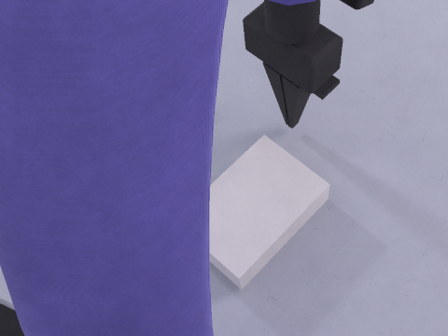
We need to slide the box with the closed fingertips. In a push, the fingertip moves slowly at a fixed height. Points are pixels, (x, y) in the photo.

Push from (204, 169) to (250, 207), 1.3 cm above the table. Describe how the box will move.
It slides along with almost no turn.
